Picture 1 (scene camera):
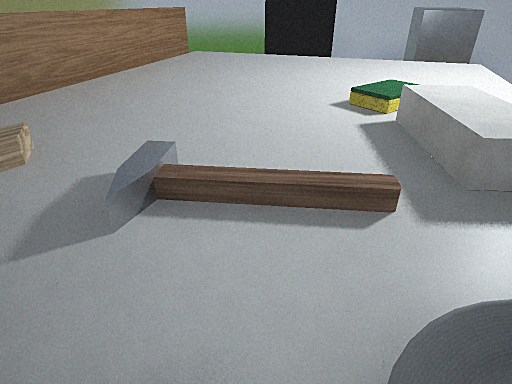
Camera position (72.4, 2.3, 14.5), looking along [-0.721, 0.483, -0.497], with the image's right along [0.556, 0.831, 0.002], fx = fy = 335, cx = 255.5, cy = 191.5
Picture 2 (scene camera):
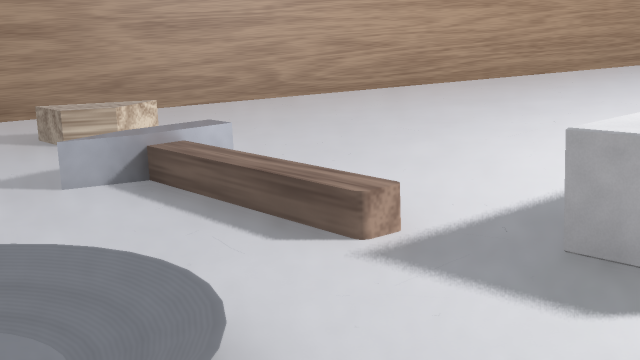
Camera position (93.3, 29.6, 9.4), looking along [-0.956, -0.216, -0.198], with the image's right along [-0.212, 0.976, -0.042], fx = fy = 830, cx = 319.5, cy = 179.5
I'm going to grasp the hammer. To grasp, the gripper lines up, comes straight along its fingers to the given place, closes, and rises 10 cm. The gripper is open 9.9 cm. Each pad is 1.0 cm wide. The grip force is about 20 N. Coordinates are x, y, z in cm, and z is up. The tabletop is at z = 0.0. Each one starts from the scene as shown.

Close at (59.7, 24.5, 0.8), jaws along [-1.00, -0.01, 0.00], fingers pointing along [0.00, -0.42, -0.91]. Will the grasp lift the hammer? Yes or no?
No

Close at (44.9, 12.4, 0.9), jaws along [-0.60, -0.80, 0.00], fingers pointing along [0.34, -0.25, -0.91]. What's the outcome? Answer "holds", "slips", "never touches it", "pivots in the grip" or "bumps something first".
pivots in the grip
